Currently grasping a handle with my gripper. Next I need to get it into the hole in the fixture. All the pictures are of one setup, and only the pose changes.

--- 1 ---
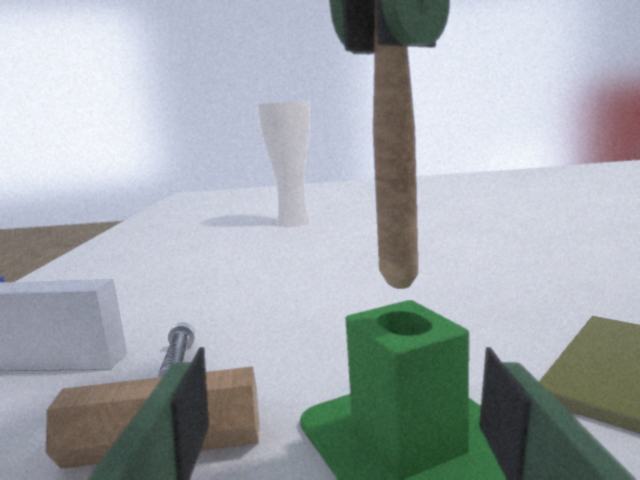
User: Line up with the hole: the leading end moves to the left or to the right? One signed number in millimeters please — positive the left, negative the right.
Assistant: -1.1
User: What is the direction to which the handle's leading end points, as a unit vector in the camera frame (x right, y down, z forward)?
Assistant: [0.08, 0.96, 0.28]

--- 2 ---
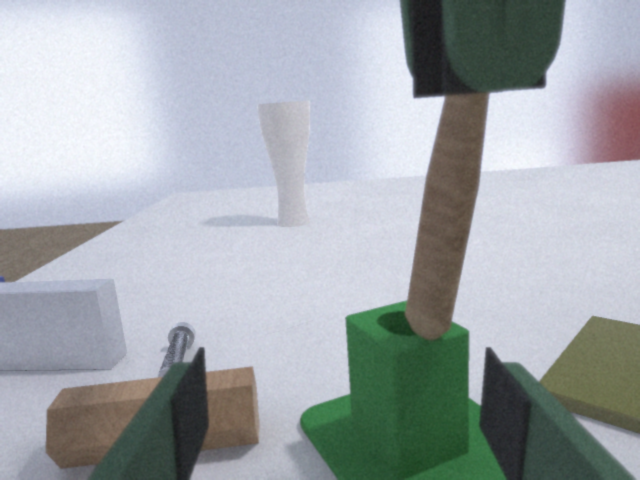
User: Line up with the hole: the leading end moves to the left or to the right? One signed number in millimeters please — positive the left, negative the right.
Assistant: +6.0
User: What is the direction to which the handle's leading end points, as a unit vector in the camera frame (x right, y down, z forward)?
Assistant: [-0.05, 0.90, 0.43]

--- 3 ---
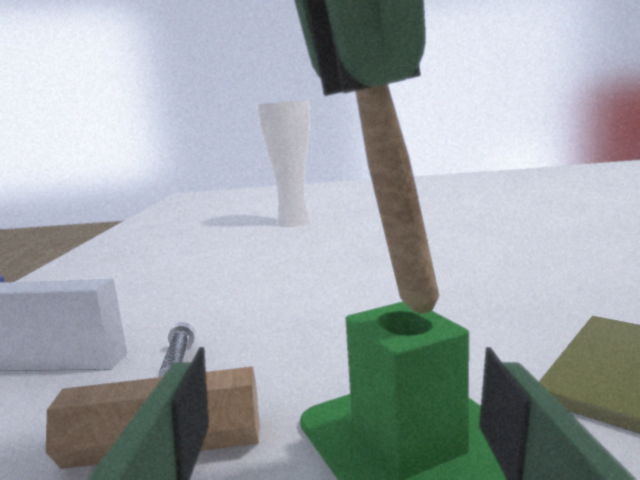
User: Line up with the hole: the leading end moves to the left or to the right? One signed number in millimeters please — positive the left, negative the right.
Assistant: +5.3
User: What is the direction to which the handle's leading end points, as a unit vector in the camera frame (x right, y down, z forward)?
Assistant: [0.26, 0.92, 0.29]

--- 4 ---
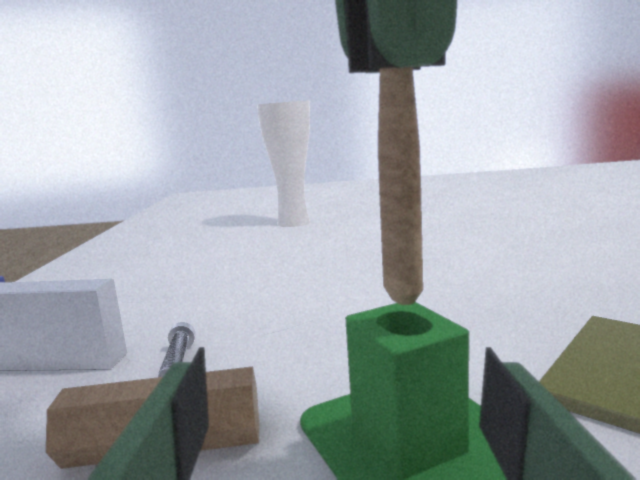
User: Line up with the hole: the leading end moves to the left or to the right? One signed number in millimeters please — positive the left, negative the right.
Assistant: 0.0
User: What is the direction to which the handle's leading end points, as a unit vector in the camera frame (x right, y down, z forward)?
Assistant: [0.07, 0.97, 0.25]

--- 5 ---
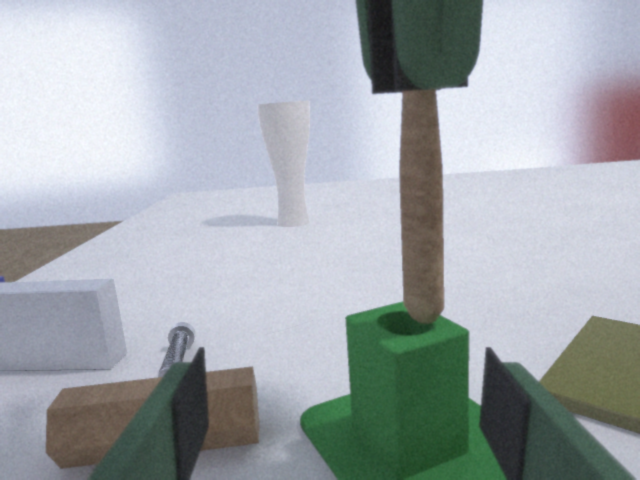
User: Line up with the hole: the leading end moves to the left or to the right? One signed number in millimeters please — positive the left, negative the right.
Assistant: +5.8
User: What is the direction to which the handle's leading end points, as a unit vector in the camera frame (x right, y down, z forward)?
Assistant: [0.07, 0.97, 0.25]

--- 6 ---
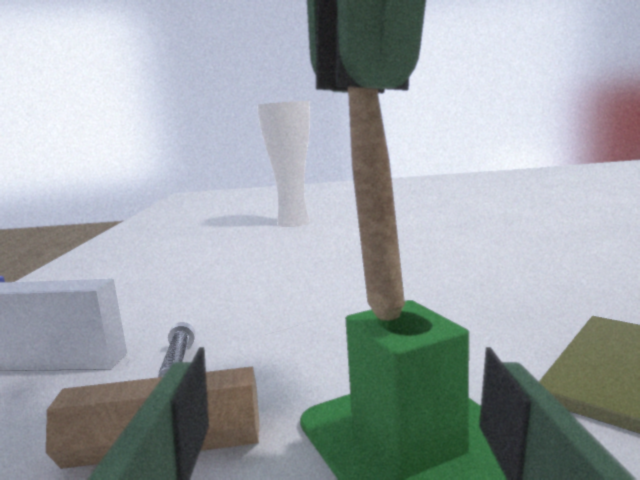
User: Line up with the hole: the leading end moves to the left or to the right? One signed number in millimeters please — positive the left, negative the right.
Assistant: -4.8
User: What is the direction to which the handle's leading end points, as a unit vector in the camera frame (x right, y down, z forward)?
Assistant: [0.12, 0.99, 0.12]

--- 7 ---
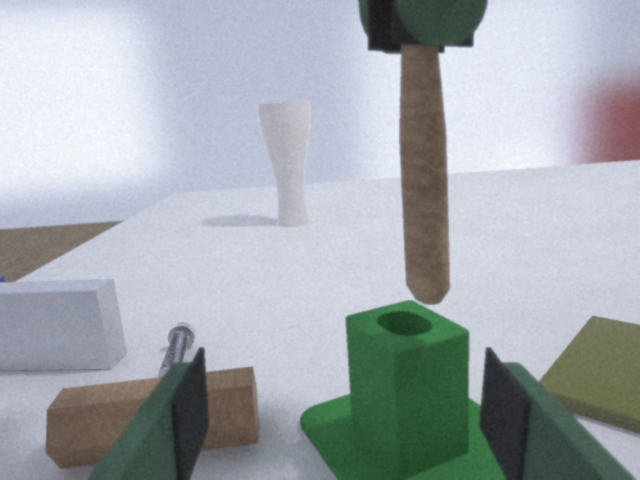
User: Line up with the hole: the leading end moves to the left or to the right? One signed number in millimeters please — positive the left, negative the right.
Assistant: +6.9
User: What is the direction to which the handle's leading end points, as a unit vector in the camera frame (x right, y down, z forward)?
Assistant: [0.09, 0.96, 0.25]
